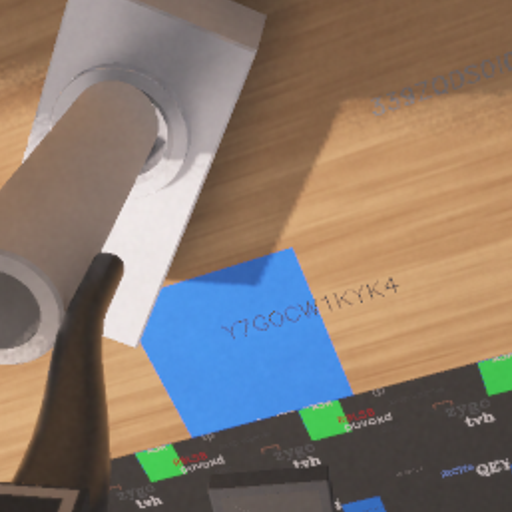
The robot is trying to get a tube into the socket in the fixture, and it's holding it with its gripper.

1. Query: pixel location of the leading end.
(115, 122)

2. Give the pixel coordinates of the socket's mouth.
(118, 136)

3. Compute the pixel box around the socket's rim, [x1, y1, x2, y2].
[71, 89, 166, 180]

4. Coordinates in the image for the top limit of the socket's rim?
(114, 89)

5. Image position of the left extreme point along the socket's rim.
(71, 135)

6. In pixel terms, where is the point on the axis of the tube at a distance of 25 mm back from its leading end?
(95, 153)

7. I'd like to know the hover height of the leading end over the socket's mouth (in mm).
0.5

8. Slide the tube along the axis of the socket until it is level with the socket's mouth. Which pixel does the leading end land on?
(116, 121)

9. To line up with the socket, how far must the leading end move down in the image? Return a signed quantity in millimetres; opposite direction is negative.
4.4

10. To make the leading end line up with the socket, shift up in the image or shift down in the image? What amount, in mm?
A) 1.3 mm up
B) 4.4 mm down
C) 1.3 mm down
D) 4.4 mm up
B
